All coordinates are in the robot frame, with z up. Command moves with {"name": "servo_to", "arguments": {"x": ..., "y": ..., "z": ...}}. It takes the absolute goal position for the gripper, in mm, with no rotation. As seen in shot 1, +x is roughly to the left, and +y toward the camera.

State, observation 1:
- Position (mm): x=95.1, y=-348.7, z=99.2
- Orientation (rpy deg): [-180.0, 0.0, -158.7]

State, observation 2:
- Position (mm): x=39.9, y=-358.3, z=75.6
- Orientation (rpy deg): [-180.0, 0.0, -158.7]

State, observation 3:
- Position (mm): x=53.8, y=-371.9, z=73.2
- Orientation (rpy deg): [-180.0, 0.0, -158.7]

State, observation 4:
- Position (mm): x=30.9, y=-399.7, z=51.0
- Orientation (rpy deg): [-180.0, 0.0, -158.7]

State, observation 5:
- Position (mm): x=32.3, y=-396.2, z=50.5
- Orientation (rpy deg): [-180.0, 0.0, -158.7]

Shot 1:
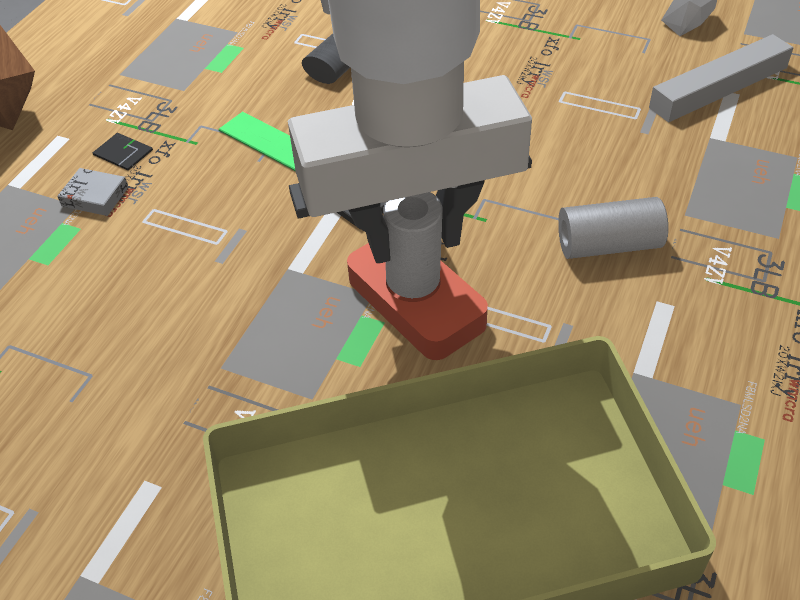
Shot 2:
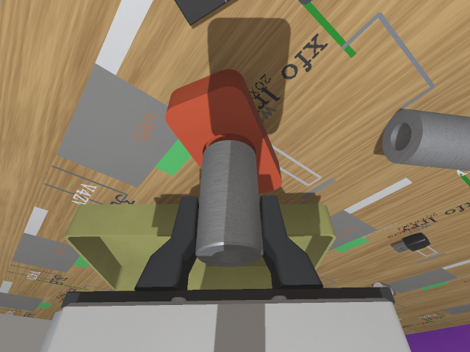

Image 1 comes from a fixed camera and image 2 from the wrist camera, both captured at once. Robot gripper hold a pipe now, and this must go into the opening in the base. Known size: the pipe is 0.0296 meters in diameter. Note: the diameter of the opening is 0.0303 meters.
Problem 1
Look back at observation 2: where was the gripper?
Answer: x=39.9, y=-358.3, z=75.6

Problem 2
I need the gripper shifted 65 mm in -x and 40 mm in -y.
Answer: {"name": "servo_to", "arguments": {"x": -32.7, "y": -436.2, "z": 50.5}}
